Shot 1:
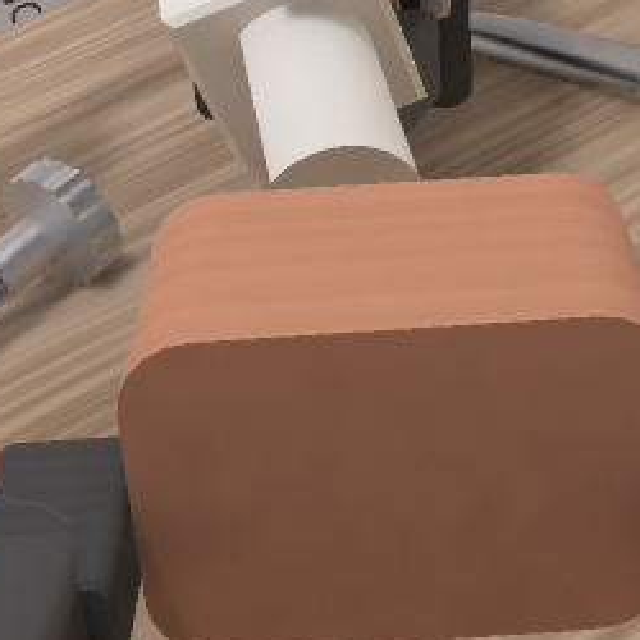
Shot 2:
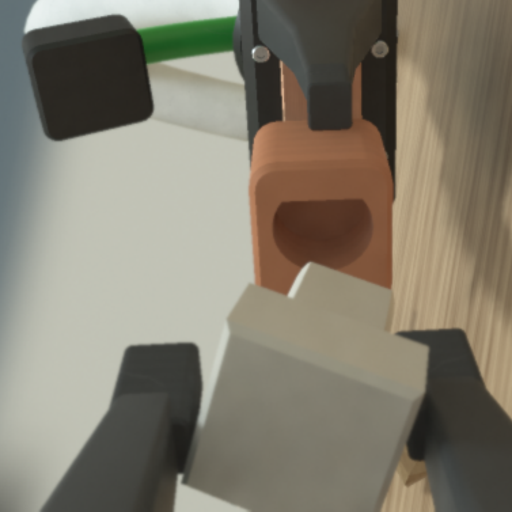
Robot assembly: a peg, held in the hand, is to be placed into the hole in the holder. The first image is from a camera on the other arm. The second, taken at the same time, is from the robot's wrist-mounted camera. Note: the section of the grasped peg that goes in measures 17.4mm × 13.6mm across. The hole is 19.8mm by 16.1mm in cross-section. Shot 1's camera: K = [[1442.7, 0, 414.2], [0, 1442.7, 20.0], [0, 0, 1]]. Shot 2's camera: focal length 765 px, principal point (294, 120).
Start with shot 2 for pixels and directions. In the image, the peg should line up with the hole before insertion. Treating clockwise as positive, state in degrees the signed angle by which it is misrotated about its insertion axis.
+16.9°
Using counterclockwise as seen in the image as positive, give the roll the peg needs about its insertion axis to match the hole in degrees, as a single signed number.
16.9
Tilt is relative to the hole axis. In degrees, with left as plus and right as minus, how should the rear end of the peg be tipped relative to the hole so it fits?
-11.3°
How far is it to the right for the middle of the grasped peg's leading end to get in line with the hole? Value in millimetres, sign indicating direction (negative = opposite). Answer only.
-2.4
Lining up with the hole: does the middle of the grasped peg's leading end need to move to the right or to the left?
left
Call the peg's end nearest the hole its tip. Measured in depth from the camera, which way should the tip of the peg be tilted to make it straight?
Toward the camera
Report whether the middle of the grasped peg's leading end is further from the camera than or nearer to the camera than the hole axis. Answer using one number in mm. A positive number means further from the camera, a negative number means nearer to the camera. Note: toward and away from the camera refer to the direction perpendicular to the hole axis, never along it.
0.9
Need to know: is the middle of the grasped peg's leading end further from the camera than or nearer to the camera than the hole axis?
further
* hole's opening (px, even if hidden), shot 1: (330, 325)
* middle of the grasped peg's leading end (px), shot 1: (341, 213)
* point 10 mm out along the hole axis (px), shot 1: (330, 263)
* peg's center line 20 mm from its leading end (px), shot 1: (310, 97)
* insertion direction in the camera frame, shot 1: [0.05, 0.38, -0.93]
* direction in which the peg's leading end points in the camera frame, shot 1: [0.22, 0.54, -0.81]
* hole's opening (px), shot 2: (322, 228)
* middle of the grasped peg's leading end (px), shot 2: (342, 301)
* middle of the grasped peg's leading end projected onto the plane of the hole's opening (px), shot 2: (335, 231)
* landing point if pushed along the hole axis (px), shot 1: (341, 348)
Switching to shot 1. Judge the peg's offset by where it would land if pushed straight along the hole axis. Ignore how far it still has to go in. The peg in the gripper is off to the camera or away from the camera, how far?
Away from the camera, 2.4 mm.
